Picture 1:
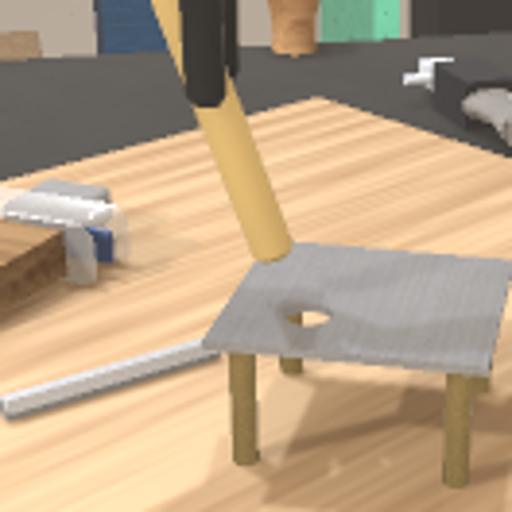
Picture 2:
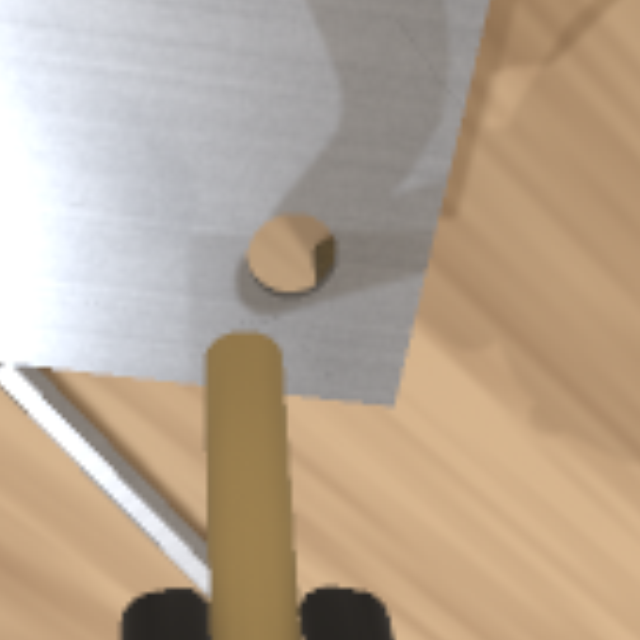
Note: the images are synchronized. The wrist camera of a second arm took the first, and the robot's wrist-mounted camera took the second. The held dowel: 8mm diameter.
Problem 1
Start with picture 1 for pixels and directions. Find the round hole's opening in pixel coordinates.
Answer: [307, 314]
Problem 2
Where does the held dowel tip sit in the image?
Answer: [275, 256]
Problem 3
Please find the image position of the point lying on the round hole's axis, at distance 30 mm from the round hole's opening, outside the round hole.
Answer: [305, 161]
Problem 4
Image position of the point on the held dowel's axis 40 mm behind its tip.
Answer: [196, 54]
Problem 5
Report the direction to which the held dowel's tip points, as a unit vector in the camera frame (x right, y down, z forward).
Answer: [0.30, 0.85, 0.44]
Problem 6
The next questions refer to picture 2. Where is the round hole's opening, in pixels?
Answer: [292, 256]
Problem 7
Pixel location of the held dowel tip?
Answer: [243, 351]
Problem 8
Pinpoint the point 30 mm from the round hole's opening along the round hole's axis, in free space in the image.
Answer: [316, 388]
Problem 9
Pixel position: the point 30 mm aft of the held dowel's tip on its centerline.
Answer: [253, 587]
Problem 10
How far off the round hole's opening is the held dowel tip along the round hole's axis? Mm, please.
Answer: 9 mm
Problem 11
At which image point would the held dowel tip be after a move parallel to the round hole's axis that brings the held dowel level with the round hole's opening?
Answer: [239, 313]
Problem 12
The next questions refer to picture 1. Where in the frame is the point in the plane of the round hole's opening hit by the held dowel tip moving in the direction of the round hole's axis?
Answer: [276, 300]
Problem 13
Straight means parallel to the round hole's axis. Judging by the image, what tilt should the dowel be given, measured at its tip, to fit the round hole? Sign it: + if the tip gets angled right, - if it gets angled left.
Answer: -18.4°
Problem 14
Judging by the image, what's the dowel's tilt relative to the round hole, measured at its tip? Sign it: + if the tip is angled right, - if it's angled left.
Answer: 18.4°
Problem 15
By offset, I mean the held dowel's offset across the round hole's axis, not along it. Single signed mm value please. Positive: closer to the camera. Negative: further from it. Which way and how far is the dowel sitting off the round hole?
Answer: -6
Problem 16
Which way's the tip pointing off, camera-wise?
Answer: Toward the camera.
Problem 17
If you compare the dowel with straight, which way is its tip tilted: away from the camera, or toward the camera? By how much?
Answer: Toward the camera, 2.6 degrees
